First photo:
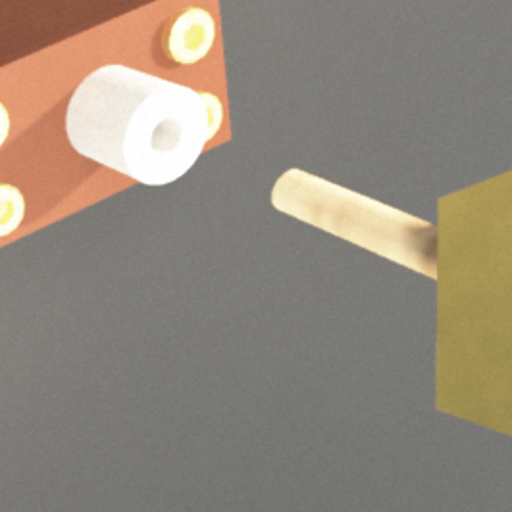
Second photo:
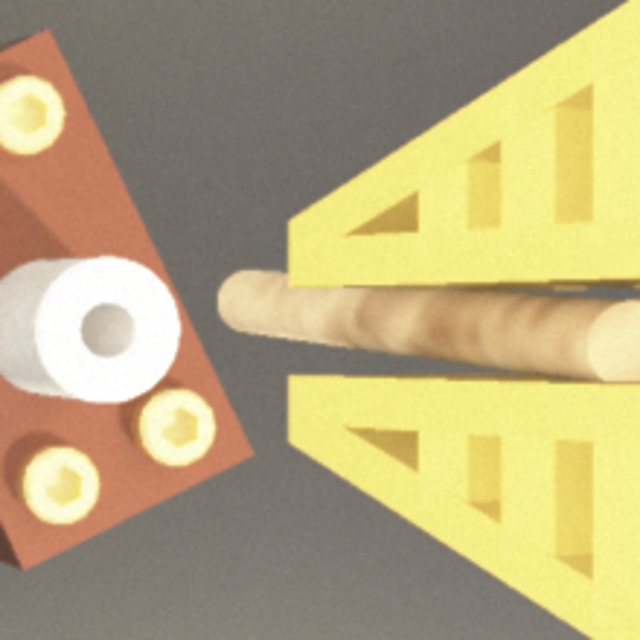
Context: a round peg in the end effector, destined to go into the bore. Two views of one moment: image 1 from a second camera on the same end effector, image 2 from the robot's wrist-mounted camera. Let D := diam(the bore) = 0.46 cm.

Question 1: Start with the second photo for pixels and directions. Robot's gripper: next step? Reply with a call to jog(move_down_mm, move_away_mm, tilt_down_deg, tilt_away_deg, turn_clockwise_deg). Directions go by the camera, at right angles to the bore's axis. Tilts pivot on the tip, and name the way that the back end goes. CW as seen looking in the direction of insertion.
jog(2.4, 0.0, -3, 1, 0)
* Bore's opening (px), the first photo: [168, 137]
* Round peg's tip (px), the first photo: [288, 189]
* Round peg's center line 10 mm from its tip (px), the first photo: [370, 224]
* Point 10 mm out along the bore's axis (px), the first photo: [229, 161]
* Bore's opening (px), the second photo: [109, 330]
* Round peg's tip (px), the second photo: [248, 301]
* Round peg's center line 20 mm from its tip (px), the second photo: [417, 320]
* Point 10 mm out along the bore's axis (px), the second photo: [169, 332]
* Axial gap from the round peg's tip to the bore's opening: 21.0 mm
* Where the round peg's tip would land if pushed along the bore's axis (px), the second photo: [111, 299]
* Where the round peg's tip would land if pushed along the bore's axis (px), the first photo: [151, 134]
